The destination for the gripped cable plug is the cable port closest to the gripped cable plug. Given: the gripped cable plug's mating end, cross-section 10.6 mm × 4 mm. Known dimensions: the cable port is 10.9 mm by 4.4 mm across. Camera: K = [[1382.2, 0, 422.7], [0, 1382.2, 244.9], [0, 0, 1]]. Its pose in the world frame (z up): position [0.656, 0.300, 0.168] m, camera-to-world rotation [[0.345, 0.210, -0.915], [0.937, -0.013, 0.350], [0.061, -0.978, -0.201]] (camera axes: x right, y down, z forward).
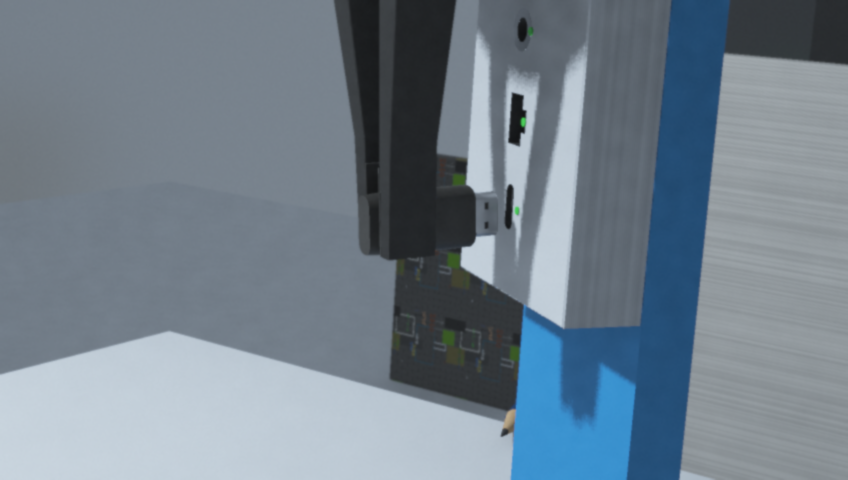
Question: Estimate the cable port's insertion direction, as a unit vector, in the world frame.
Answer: [0.00, 1.00, 0.00]

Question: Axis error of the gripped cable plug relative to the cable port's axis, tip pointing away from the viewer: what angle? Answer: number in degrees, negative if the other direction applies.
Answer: 4

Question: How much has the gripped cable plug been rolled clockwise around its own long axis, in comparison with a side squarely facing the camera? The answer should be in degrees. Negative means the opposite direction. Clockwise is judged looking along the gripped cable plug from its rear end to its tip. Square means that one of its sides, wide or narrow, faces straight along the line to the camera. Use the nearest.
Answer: 11

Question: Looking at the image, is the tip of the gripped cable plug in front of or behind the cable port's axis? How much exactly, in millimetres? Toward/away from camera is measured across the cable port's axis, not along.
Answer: Behind, 0.3 mm

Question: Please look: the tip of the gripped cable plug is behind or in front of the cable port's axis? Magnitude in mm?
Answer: Behind, 0.3 mm

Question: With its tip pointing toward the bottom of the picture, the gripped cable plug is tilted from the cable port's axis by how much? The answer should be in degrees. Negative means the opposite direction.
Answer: -5

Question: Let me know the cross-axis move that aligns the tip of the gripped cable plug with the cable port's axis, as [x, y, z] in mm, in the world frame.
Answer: [0.0, 0.0, 1.6]

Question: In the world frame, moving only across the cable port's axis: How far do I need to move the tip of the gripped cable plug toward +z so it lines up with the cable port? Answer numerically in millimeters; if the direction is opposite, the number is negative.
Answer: 1.6
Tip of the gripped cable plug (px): (494, 213)
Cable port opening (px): (509, 206)
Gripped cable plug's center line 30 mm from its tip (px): (377, 224)
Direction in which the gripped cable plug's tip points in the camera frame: [0.91, -0.09, 0.40]
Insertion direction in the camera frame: [0.94, -0.01, 0.35]
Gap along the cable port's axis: 3.8 mm
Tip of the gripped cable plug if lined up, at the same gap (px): (494, 206)
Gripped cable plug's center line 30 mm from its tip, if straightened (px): (374, 213)
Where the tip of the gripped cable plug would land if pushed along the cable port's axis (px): (508, 213)
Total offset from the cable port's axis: 1.6 mm
